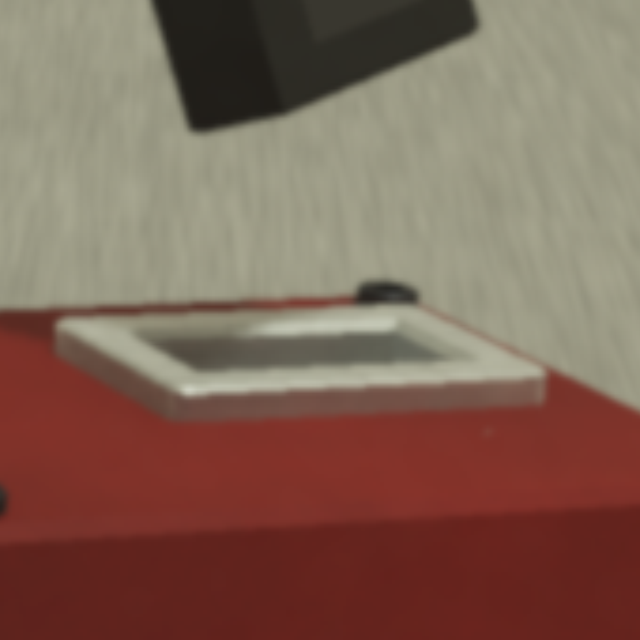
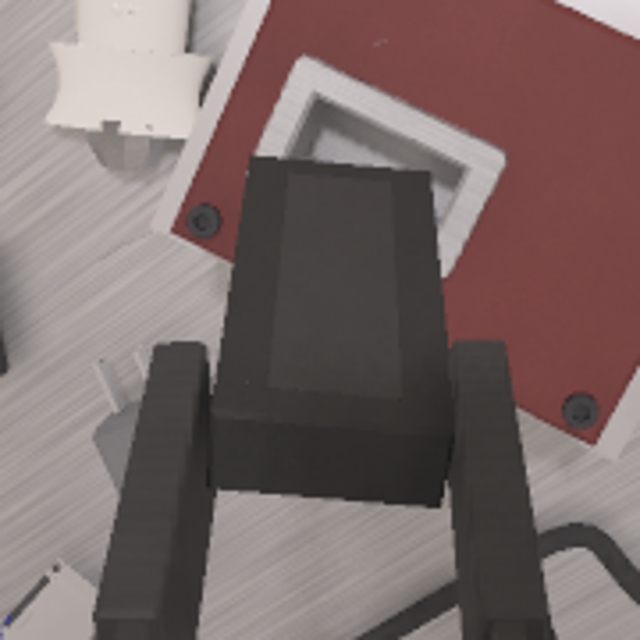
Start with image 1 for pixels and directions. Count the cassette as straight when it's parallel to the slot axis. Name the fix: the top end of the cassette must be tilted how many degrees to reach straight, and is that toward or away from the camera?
5 degrees toward the camera

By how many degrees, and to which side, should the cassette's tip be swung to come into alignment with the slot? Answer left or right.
23 degrees, left

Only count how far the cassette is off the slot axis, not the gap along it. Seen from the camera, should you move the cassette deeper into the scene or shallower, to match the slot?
Shallower
